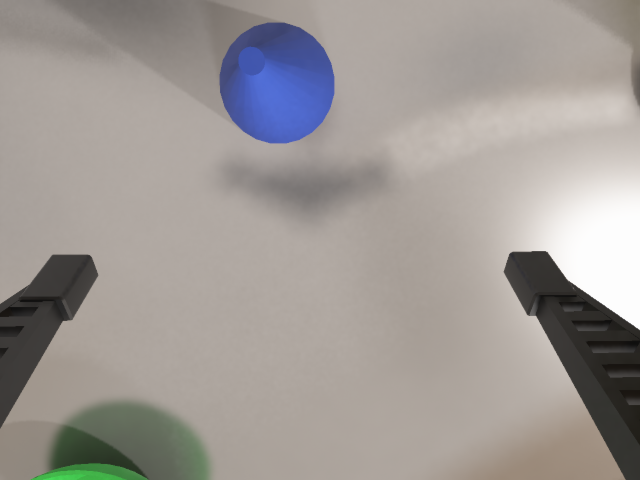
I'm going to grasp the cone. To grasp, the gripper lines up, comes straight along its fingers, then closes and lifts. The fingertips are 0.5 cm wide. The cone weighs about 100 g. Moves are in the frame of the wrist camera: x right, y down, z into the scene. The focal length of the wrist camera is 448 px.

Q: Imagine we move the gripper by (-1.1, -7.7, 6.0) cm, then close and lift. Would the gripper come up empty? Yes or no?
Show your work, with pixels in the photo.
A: Open fingertips: (143, 64) and (415, 64)
Their height above the table: 5.5 cm
Way in: clear.
The fingers overlap it by 4.1 cm from their tips.
Width at the pads: 3.3 cm
Once gripped, the pads press on it about 15° from head-on.
Weight: about 100 g
Center of mass: (272, 80)
The pads can hold that.
Answer: No
